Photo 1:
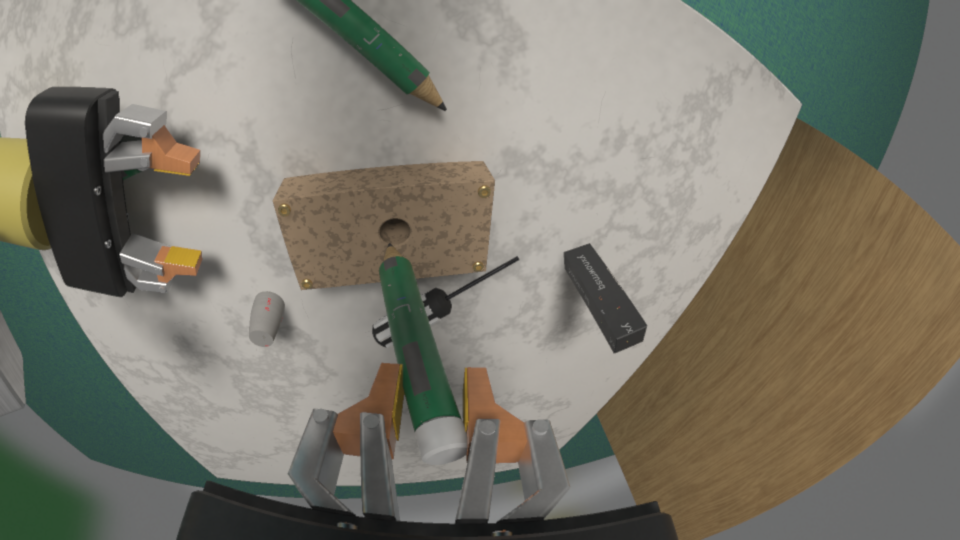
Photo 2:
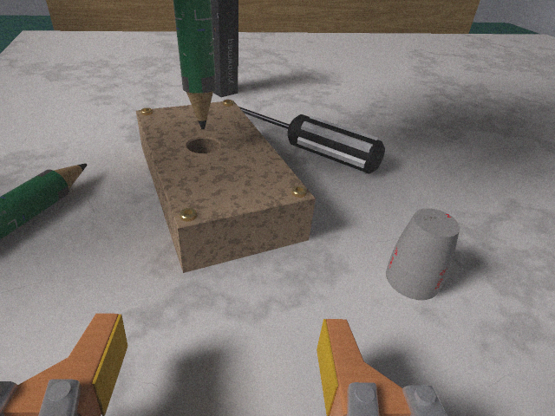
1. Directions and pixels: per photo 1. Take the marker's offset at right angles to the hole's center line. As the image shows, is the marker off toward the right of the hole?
No

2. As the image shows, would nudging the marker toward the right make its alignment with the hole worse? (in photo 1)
No

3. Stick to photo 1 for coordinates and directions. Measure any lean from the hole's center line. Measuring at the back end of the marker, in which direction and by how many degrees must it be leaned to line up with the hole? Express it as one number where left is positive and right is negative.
+6°

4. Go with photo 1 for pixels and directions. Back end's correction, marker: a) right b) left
b

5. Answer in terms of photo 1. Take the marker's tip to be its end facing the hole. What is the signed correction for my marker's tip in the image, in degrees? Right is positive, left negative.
6°
